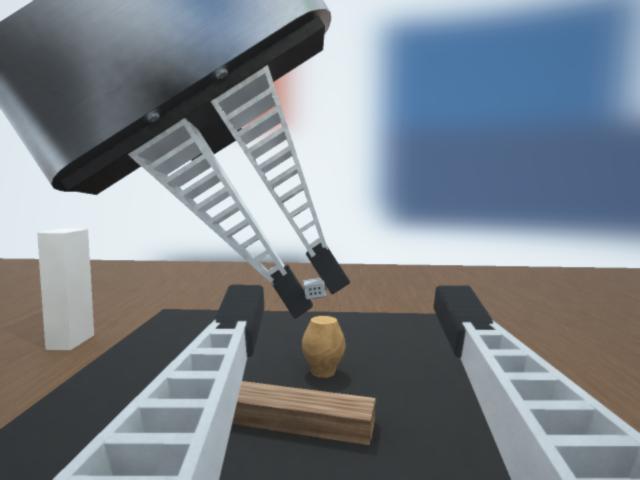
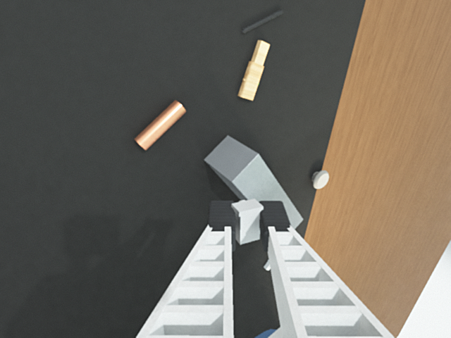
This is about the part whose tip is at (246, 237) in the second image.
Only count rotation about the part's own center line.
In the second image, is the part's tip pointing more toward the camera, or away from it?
away
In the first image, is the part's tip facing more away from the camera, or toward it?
toward
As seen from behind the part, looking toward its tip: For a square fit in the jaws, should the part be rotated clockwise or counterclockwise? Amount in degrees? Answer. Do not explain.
24° clockwise
